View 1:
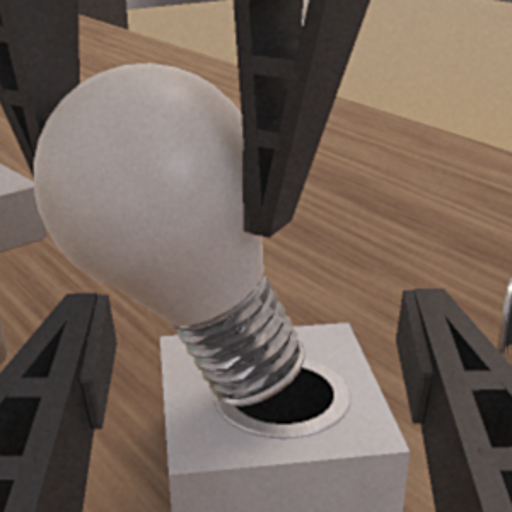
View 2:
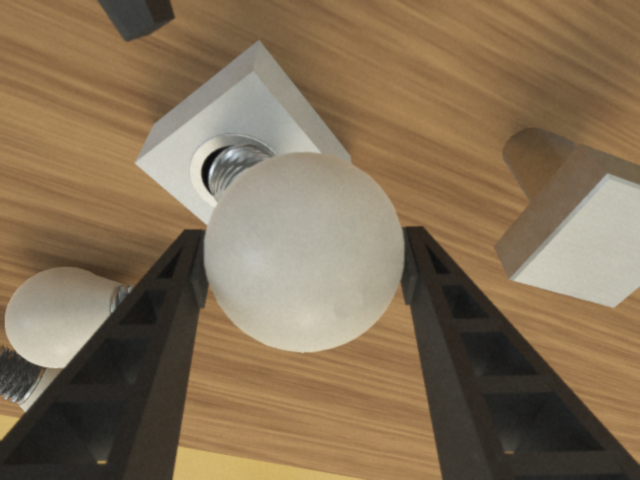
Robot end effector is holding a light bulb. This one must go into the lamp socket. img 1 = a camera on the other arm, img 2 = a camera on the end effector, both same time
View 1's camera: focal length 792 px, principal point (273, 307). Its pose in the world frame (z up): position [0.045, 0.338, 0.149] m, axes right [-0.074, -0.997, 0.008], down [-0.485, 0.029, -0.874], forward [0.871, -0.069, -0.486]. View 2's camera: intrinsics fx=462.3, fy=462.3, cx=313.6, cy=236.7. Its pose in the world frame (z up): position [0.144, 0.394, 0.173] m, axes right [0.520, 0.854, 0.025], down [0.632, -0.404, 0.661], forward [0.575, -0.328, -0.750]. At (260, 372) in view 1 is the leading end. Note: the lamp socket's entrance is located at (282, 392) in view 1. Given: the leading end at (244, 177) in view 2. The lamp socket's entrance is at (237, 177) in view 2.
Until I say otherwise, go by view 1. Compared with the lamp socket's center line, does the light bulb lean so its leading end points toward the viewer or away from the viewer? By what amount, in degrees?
2° away

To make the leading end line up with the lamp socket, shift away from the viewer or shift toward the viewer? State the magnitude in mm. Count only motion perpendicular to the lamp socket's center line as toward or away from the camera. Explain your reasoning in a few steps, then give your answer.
View 1: leading end at (260, 372), lamp socket at (282, 392)
View 2: leading end at (244, 177), lamp socket at (237, 177)
Let g be the gap along the axis, d the offset away from view 1's camera, and s the offset to the right in view 1
s ≈ -5.6 mm
In view 1 it looks 4.9 mm out along the axis: 0.82 g + 0.58 d + 0.01 s = 4.9
In view 2 it looks 2.3 mm across the axis (right is positive): 0.66 d - 0.75 s = 2.3
Solving: g = 8.1 mm, d = -2.9 mm
=> 2.9 mm away

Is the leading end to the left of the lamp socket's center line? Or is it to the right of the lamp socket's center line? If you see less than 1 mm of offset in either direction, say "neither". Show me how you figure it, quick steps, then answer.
Leading end at (260, 372), lamp socket at (282, 392)
Gap along the axis ≈ 8.1 mm
Pushed straight in, it lands at (260, 399)
Its miss has a component of 21.9 px to the left
Scale that way ≈ 3.89 px/mm
Offset = 21.9 / 3.89 = 5.6 mm
=> Left

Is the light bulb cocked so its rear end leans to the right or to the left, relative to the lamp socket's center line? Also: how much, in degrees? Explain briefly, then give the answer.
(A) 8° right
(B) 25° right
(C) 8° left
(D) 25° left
Leading end at (260, 372)
50 mm back along its center line: (164, 204)
If it were straight, that would be at (260, 183)
The difference has a component of 96.5 px to the left
At about 4.53 px/mm, that's 96.5 / 4.53 = 21.3 mm
Its rear end leans asin(21.3 / 50) = 25° that way, so its leading end points to the right
=> D

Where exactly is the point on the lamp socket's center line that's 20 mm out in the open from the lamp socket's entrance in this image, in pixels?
(283, 326)

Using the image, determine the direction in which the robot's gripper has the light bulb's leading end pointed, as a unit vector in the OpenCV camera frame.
[0.42, 0.78, 0.46]

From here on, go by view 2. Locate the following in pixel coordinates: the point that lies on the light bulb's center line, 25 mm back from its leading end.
(266, 204)

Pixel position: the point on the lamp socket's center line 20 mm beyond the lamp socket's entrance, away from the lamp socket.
(231, 210)

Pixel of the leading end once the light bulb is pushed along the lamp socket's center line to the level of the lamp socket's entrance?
(246, 165)

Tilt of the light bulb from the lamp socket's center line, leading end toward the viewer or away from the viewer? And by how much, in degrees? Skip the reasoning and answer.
18° away

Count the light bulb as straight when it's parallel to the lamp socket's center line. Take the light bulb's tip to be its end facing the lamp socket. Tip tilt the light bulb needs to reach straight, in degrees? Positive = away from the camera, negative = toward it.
-18°
